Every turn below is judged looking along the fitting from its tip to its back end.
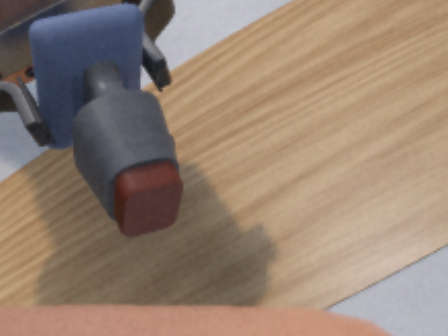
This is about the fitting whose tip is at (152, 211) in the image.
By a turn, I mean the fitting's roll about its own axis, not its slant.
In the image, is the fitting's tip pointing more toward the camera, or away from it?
Toward
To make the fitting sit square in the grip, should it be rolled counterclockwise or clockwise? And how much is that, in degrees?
Counterclockwise, 18°
